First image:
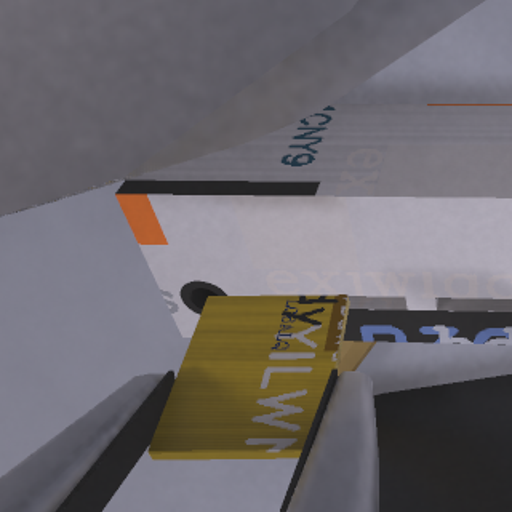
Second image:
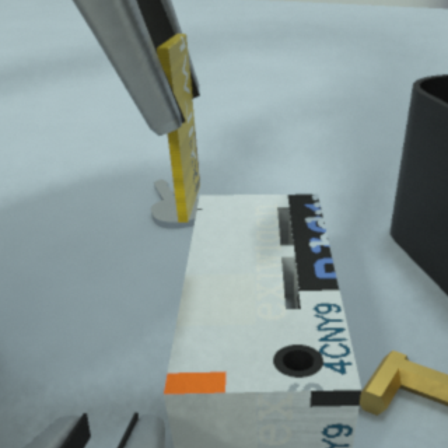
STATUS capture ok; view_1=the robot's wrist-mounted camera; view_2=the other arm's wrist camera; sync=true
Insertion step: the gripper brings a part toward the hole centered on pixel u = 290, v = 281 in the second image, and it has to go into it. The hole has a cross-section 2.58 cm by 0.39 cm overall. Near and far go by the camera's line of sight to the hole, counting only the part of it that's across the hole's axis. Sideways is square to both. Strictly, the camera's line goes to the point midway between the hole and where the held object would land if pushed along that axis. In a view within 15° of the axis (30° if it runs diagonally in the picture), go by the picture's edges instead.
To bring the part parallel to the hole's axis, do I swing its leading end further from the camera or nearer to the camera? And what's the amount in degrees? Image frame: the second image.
further, 4°
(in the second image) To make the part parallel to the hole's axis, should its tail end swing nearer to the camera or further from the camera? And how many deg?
nearer, 4°
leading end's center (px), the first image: (279, 299)
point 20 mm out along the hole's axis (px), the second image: (291, 210)
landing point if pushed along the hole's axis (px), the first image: (311, 215)
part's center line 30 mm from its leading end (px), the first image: (238, 443)
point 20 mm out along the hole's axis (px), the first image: (329, 371)
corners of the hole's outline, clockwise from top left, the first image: (289, 294), (405, 297), (407, 309), (293, 307)
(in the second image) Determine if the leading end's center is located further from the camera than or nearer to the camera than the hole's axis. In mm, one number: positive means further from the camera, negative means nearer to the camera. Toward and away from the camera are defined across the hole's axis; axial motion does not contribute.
-2.8
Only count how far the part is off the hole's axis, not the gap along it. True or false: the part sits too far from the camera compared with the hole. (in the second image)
False
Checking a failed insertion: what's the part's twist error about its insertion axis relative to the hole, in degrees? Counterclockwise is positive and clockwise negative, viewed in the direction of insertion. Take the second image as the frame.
-2°
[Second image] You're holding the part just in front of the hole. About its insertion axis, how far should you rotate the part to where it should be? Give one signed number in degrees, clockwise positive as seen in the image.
-2°
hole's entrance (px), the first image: (348, 302)
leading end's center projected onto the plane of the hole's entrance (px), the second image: (200, 290)
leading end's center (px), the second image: (190, 202)
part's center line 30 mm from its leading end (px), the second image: (174, 52)
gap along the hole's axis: 23.9 mm
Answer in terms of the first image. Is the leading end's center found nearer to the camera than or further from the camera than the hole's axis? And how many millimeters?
nearer, 20.4 mm
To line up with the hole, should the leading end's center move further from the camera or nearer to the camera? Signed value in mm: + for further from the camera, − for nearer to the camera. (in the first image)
20.4
